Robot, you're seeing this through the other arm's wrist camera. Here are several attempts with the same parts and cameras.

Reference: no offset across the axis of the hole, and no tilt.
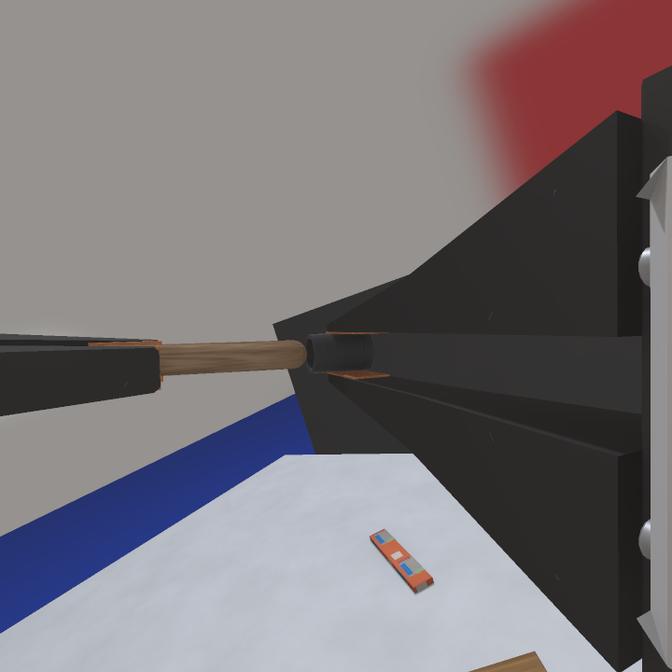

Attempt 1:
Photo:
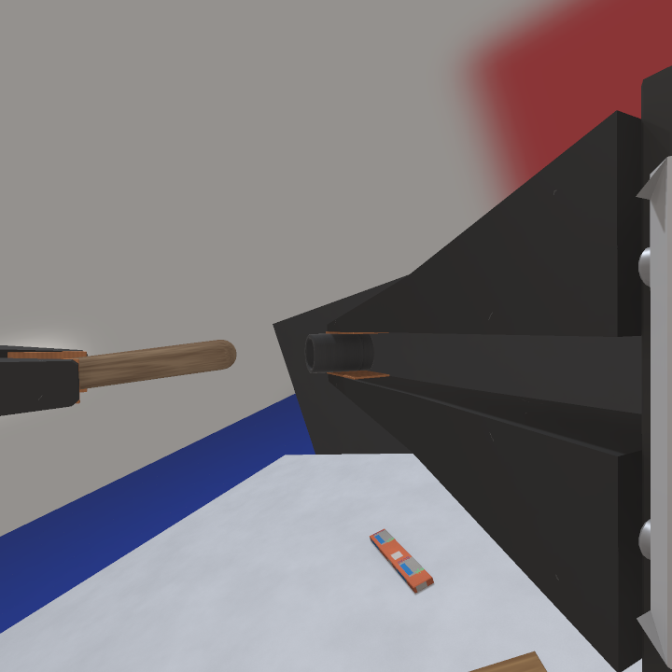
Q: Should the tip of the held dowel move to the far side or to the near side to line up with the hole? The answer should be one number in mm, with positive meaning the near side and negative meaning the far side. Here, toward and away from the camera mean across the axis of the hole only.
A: -0.3
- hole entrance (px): [309, 353]

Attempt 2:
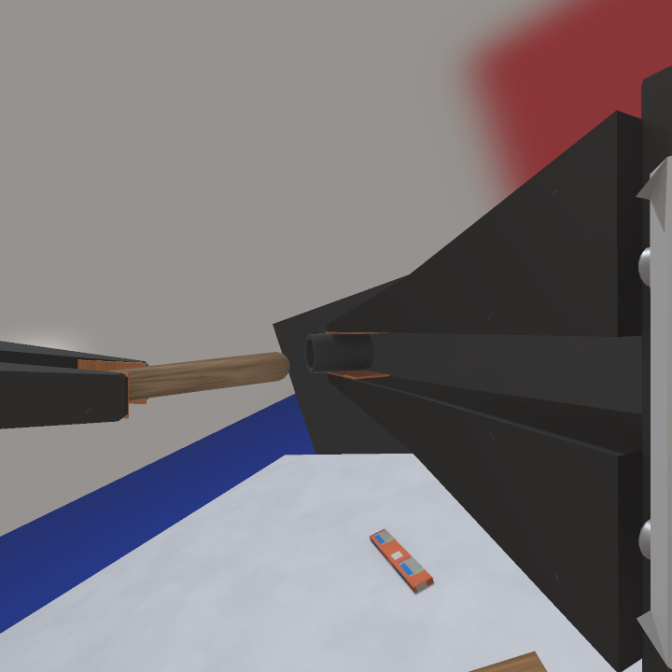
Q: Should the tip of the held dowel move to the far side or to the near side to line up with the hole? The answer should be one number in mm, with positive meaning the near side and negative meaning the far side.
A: -0.9
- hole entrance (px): [309, 353]

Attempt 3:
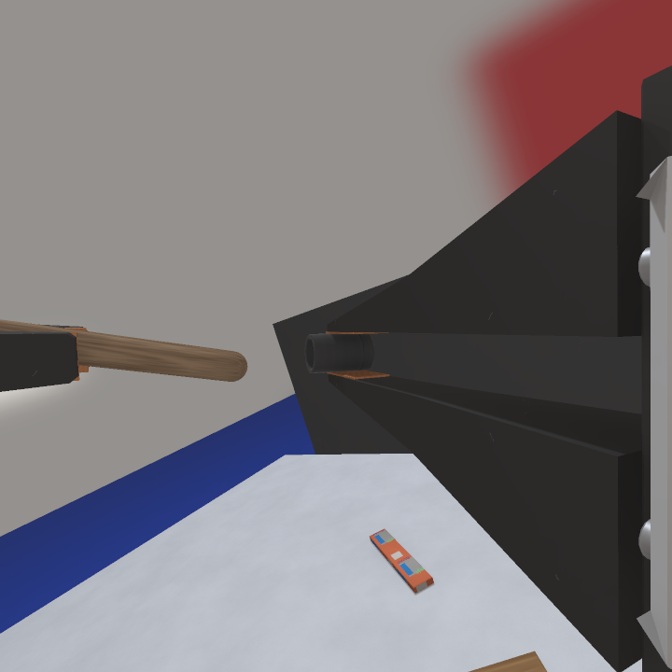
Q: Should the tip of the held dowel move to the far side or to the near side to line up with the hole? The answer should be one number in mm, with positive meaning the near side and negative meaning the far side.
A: -2.7
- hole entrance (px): [309, 353]

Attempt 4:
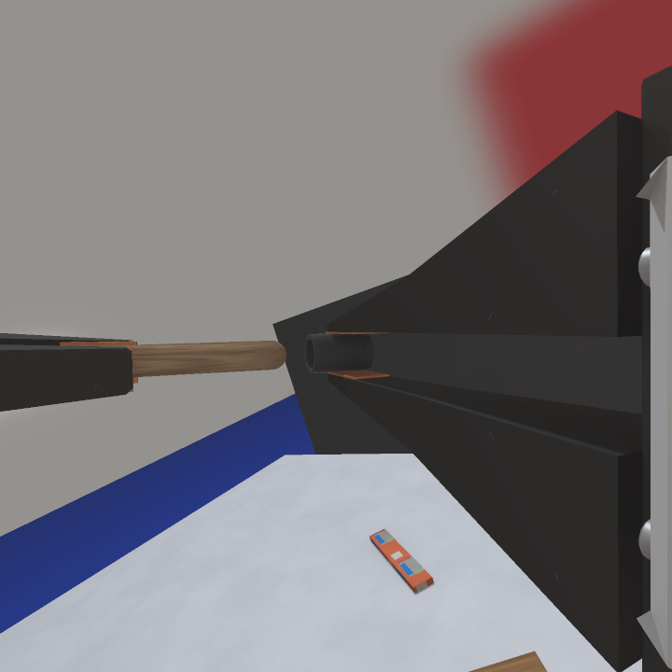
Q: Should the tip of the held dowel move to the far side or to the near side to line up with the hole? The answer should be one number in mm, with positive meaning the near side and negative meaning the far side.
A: -0.4
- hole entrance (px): [309, 353]

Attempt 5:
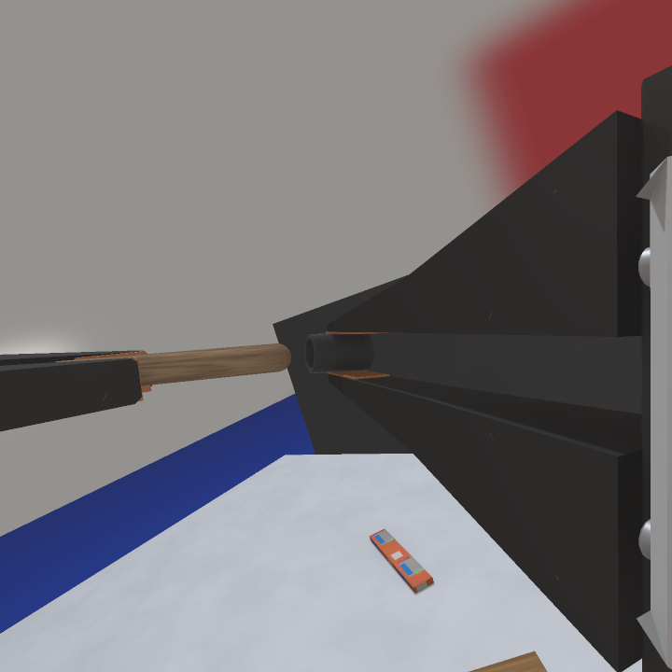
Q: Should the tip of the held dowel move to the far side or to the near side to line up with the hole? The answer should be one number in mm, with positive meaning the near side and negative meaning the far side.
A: 2.4
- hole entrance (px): [309, 353]

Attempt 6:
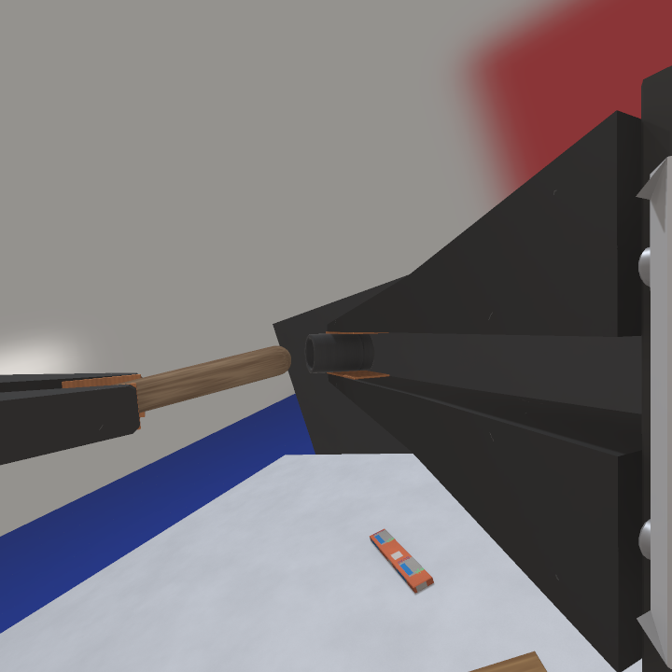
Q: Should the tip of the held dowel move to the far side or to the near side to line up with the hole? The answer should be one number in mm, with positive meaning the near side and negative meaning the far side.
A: -4.6
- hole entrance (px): [309, 353]

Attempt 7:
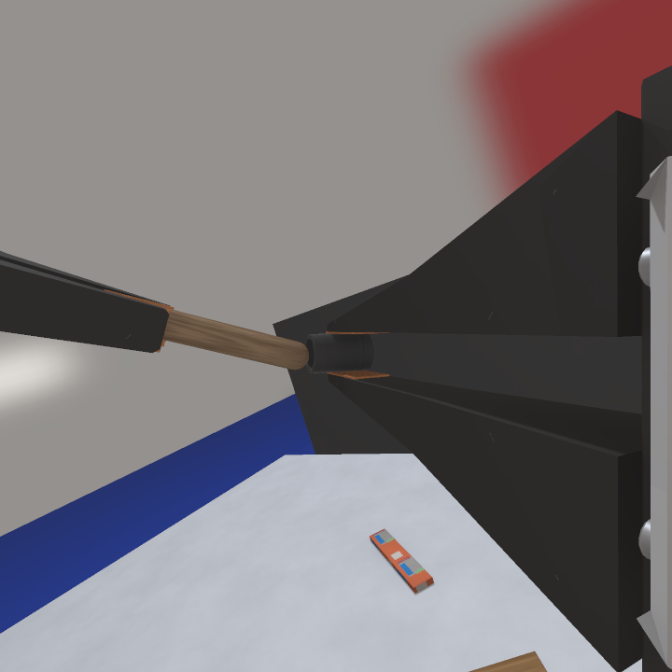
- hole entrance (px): [309, 353]
